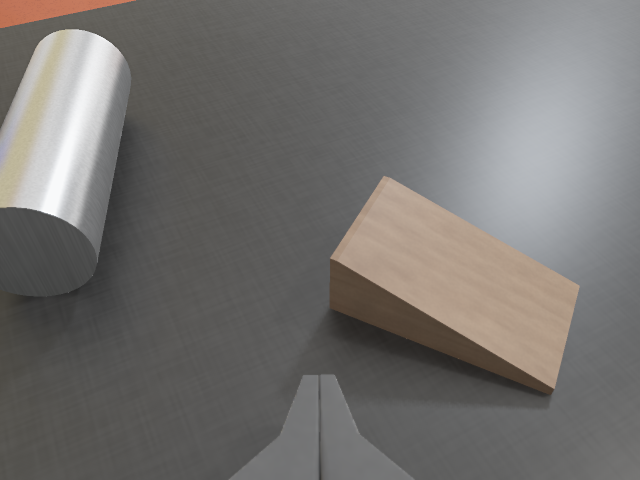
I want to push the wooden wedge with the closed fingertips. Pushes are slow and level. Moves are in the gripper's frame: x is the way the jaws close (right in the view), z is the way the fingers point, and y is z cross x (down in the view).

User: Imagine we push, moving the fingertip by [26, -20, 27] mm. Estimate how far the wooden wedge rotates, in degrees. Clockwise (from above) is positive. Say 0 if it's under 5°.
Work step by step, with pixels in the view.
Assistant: The push goes from [319, 407] to [416, 289].
In the view, it goes mostly up.
The center of mass is at [431, 274]. Projected to the push's height, it's at [433, 267].
The push's line passes through the center of mass.
Pushing up, through the center of mass, slides it with almost no turn.
Answer: 0
